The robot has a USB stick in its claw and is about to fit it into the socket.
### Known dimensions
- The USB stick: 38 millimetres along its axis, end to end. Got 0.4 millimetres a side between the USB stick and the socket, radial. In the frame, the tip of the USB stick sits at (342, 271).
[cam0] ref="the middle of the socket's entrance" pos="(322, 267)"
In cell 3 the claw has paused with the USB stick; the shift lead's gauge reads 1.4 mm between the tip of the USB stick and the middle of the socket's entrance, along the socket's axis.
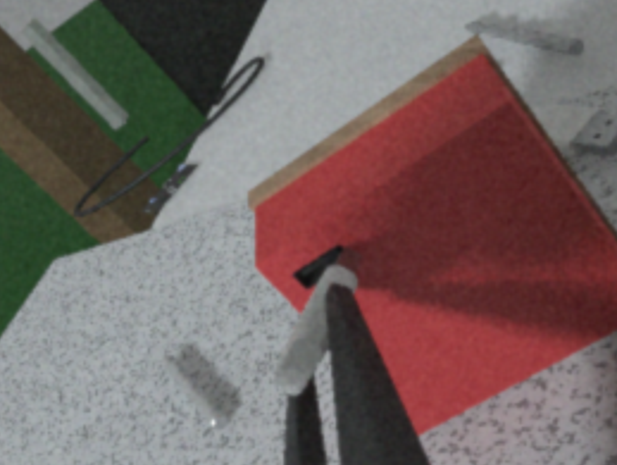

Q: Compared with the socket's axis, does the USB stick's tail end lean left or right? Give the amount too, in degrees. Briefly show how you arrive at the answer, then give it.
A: Tip at (342, 271)
30 mm back along its center line: (308, 343)
If it were straight, that would be at (355, 363)
The difference has a component of 43.3 px left
At about 5.32 px/mm, that's 43.3 / 5.32 = 8.1 mm
Its tail end leans asin(8.1 / 30) = 16° that way, so its tip points right
Answer: left, 16°
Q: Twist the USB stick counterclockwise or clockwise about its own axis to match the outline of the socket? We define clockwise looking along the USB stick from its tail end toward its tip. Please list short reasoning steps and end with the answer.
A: Across its tip, its midline runs from (333, 266) to (351, 276)
Matched to the socket, that would run from (336, 263) to (348, 279)
So it's rolled about 29° counterclockwise
Answer: clockwise
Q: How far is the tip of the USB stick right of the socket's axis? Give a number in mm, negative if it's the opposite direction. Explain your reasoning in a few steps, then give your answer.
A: Tip at (342, 271), socket at (322, 267)
Gap along the axis ≈ 1.4 mm
Pushed straight in, it lands at (341, 267)
Its miss has a component of 19.0 px right
Scale that way ≈ 4.59 px/mm
Offset = 19.0 / 4.59 = 4.1 mm
Answer: +4.1
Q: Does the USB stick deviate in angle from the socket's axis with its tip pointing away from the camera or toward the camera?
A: away
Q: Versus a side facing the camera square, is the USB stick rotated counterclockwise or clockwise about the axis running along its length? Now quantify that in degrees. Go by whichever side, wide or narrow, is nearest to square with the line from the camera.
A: clockwise, 4°
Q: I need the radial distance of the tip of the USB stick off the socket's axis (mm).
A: 4.2 mm
